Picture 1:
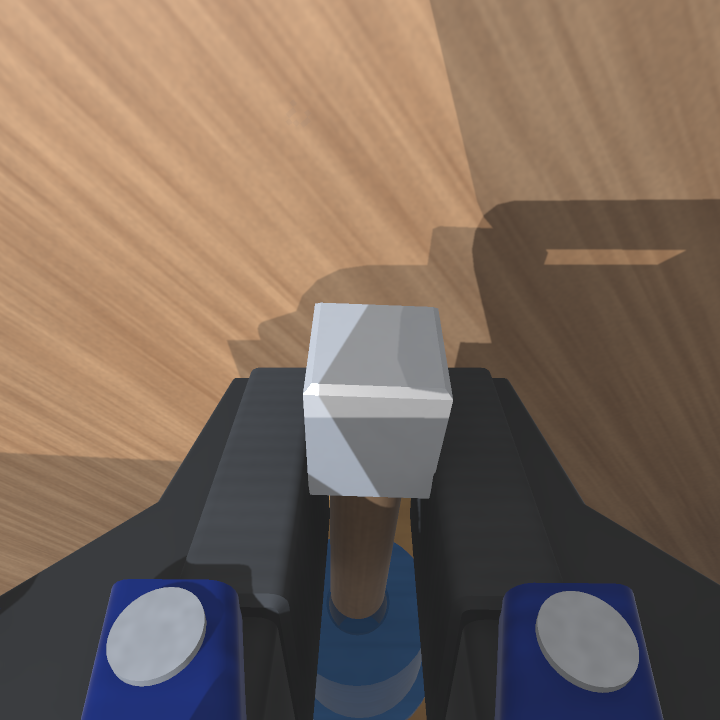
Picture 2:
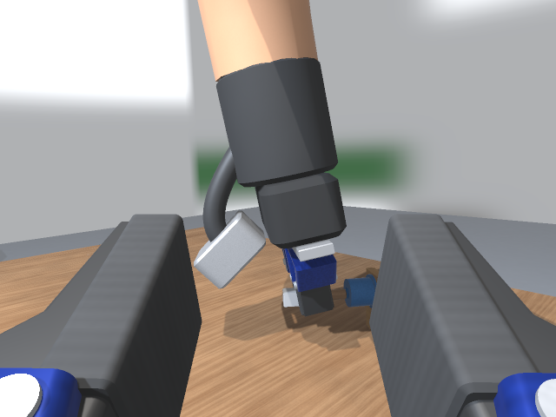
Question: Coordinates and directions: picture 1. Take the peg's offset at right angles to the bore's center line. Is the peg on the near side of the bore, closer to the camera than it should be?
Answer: No
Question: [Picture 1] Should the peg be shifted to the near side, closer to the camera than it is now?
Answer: Yes
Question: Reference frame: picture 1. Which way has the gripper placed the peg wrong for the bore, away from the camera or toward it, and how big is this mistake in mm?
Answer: Away from the camera, 0.6 mm.
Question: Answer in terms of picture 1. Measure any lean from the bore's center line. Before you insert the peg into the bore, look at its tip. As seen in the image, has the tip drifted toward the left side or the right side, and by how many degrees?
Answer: The left side, 2.9 degrees
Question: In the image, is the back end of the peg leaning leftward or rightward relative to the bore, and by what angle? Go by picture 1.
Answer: Rightward, 2.9°
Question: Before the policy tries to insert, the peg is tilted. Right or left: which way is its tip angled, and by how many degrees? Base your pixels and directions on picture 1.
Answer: Left, 2.9 degrees
